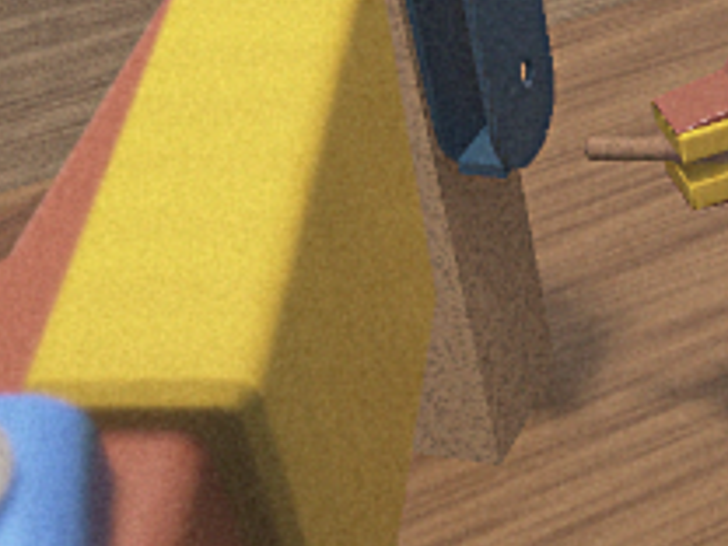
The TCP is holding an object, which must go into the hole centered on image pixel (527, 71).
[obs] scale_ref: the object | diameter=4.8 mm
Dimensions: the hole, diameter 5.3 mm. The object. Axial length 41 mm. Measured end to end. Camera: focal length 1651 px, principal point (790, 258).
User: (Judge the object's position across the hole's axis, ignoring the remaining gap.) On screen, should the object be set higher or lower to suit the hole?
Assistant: higher
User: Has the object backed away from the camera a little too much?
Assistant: Yes
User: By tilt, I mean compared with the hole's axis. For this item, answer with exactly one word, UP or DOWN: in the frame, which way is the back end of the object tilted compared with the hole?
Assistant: UP
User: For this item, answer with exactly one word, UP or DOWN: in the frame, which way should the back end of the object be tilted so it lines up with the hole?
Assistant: DOWN
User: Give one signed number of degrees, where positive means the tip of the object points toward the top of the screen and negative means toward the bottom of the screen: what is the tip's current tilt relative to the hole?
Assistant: -4
